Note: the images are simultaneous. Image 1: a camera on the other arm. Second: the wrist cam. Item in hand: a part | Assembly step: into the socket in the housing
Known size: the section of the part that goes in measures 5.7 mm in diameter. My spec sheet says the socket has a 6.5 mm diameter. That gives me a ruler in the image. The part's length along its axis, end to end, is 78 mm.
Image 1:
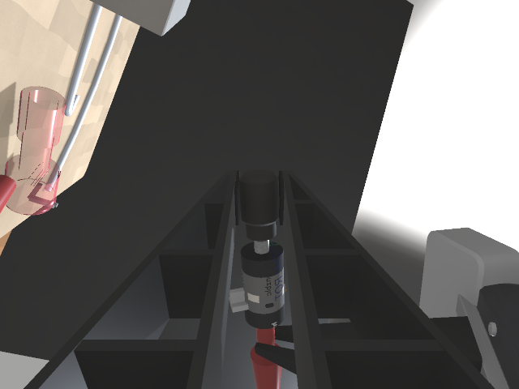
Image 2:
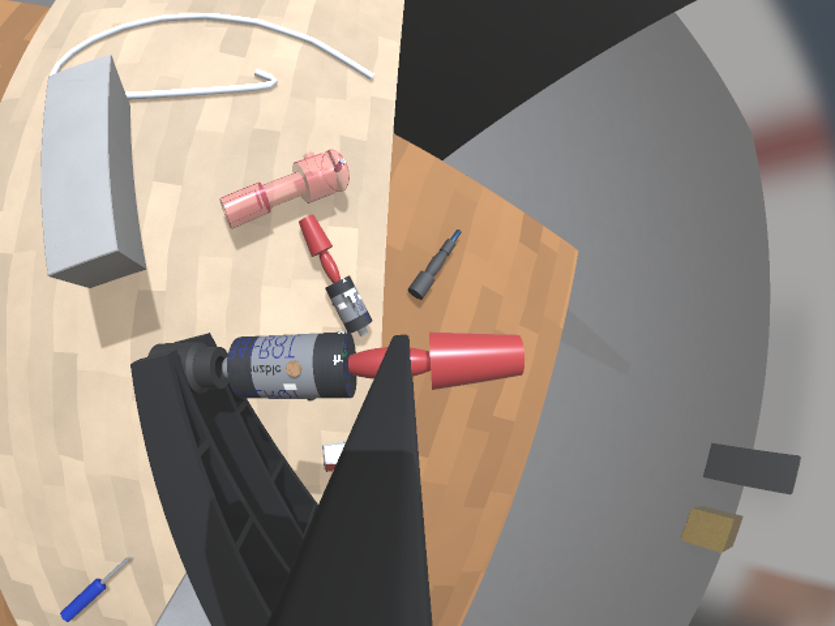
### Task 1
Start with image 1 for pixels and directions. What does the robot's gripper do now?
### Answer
It's lined up and straight, so push it straight in.
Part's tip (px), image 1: (261, 239)
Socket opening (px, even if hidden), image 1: (261, 234)
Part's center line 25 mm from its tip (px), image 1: (263, 294)
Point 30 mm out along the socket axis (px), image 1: (264, 300)
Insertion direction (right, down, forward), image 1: [-0.04, -0.94, -0.33]
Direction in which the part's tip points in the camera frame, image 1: [-0.04, -0.94, -0.33]
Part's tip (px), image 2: (227, 367)
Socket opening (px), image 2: (221, 367)
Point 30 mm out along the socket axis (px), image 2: (321, 365)
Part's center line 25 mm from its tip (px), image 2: (310, 366)
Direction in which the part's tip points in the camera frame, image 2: [-1.00, 0.06, 0.03]
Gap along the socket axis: 2 mm
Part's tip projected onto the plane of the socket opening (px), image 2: (221, 367)
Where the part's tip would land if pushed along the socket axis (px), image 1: (261, 234)
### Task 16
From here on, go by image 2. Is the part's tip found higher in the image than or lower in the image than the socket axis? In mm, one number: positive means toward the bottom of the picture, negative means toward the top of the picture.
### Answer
0
